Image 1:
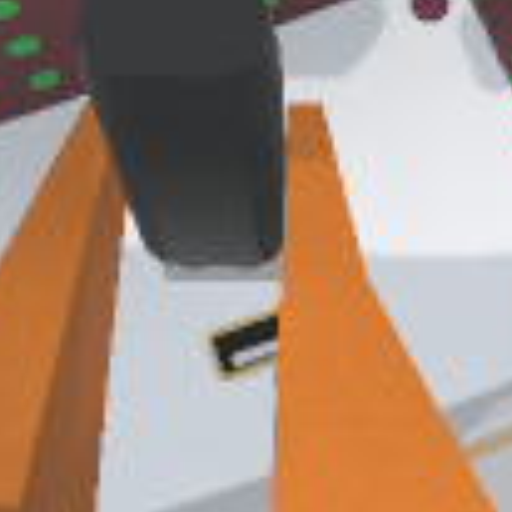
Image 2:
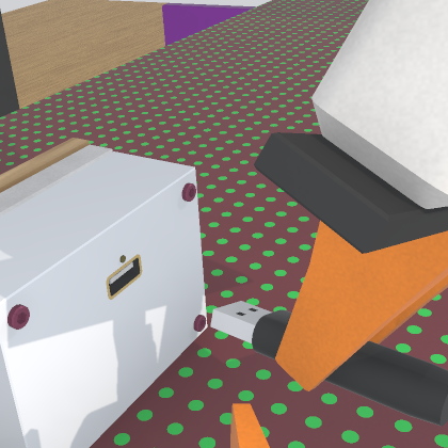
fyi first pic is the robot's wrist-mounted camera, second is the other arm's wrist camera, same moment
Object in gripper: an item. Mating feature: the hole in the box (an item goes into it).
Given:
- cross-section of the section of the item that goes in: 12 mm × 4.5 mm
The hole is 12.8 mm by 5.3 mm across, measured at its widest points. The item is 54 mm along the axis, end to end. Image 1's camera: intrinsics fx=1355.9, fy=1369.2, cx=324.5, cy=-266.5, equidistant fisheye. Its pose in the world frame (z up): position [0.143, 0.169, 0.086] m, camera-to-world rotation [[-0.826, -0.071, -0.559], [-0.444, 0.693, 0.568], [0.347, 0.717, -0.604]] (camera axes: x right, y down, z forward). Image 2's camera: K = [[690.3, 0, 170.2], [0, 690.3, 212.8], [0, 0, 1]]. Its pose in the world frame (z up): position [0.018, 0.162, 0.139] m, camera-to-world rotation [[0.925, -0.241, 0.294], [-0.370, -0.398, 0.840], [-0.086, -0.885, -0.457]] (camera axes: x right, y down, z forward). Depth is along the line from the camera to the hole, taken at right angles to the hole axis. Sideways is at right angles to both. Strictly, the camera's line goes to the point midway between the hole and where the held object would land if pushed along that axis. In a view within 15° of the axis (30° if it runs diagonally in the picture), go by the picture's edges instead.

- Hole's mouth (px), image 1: [265, 339]
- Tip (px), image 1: [223, 261]
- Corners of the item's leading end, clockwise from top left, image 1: [167, 240], [281, 242], [281, 282], [165, 280]
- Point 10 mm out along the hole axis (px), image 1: [255, 320]
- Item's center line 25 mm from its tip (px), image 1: [204, 175]
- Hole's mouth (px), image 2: [124, 276]
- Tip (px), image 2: [225, 313]
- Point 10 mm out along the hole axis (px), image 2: [155, 286]
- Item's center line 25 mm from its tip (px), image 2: [319, 349]
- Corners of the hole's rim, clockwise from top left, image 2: [108, 280], [138, 256], [140, 273], [110, 297]
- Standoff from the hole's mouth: 31 mm
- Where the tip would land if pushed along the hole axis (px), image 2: [125, 281]
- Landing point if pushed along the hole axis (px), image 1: [262, 329]
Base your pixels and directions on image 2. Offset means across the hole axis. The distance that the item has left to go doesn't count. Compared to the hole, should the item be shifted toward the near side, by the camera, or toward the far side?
Toward the near side, 1 mm.
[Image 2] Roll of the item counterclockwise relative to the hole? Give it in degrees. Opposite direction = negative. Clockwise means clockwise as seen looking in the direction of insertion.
-20
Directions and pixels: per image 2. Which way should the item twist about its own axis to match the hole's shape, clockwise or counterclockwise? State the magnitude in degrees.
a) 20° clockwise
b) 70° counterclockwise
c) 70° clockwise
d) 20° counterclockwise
d
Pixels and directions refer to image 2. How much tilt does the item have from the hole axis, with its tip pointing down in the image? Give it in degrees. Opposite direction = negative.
-3
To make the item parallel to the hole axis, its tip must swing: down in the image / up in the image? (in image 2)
Down
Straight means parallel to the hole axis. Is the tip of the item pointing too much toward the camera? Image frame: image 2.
No
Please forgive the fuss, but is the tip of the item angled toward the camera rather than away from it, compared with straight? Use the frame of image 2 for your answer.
No
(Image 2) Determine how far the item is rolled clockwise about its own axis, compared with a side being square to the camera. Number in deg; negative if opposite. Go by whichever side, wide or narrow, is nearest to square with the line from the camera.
-22
